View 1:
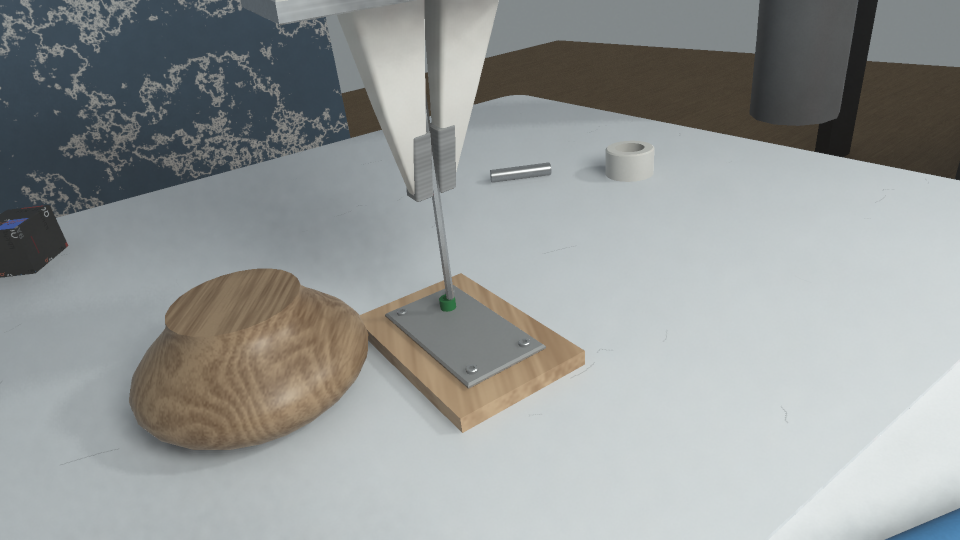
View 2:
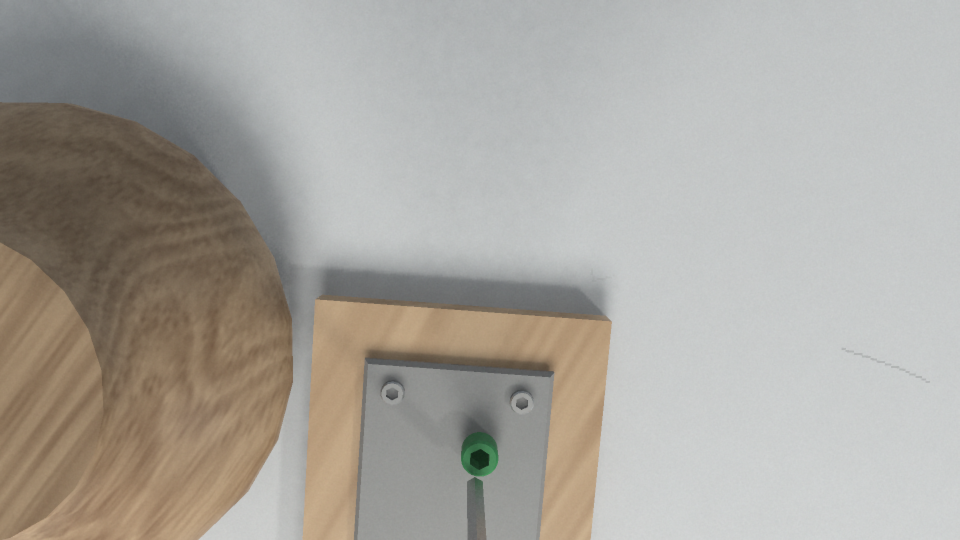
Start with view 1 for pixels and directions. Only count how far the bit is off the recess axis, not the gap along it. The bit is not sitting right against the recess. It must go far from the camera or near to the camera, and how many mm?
Far from the camera, by 3.8 mm.
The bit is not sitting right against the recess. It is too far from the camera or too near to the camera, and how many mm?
Too near to the camera, by 3.8 mm.
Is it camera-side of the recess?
Yes.
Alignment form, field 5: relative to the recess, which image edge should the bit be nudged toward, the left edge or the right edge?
Left edge
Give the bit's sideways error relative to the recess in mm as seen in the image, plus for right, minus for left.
+1.4 mm
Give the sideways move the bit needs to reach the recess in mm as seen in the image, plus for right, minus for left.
-1.4 mm
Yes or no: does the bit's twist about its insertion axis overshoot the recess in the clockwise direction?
No
